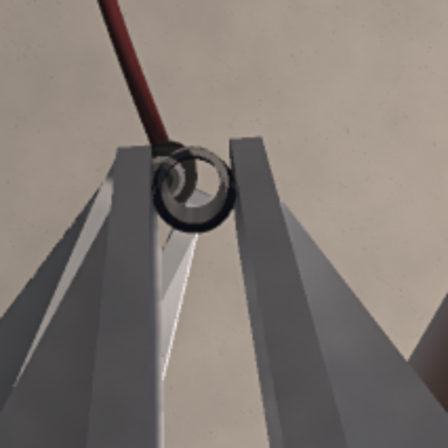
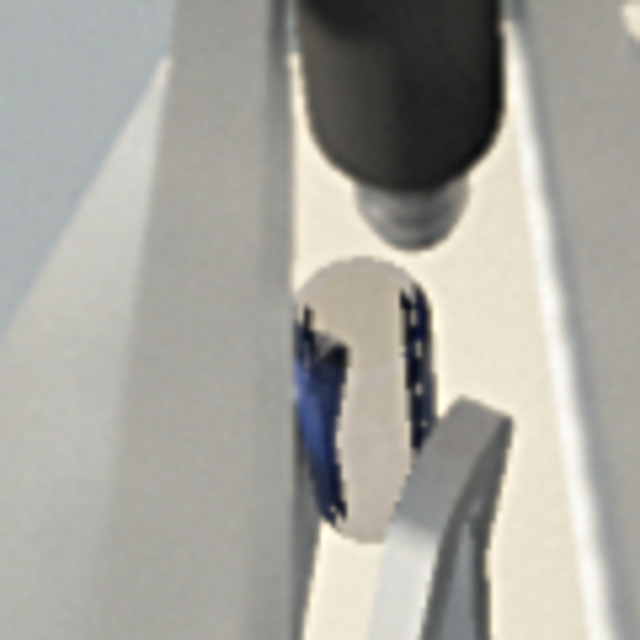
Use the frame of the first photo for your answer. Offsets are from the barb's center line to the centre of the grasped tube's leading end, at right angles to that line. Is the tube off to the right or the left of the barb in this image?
The right
